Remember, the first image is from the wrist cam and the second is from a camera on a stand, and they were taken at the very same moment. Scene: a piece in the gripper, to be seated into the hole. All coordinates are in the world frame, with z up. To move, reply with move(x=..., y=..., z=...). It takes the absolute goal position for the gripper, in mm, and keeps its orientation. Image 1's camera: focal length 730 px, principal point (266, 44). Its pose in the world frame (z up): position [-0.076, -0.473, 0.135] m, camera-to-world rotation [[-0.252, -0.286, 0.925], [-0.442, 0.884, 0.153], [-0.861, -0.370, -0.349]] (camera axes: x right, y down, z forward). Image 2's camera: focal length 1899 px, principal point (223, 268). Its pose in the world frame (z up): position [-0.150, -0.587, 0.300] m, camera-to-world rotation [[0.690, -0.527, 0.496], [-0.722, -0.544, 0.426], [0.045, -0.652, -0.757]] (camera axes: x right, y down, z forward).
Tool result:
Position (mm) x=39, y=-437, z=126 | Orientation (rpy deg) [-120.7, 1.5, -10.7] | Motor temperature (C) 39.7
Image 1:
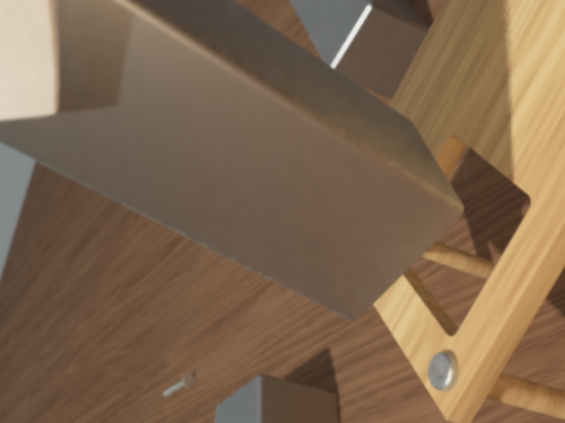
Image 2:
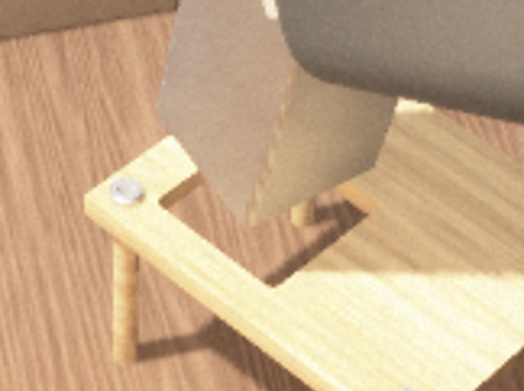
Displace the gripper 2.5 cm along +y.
move(x=39, y=-412, z=126)
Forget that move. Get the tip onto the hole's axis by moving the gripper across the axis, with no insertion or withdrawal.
move(x=39, y=-439, z=126)
